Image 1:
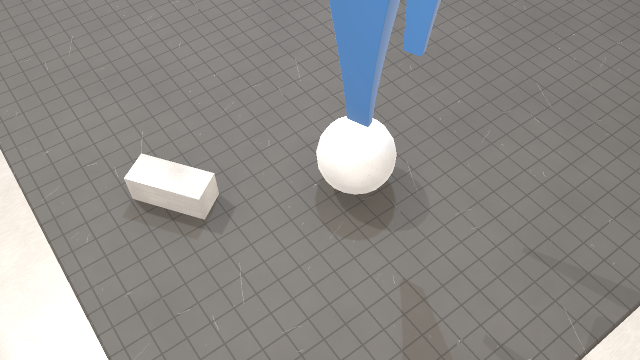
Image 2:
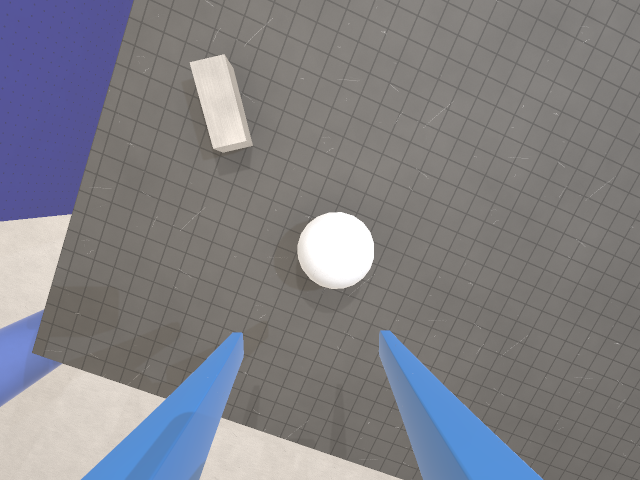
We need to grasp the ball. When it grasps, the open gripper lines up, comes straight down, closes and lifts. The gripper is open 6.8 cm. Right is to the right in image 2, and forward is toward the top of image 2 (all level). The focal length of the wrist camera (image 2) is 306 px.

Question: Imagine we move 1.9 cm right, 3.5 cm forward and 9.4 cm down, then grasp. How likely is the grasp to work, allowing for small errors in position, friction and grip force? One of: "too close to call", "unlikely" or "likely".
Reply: likely

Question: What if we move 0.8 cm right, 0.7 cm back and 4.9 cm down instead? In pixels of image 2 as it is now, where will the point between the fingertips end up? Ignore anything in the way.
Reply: (323, 316)

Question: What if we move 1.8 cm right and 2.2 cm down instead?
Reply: (342, 323)
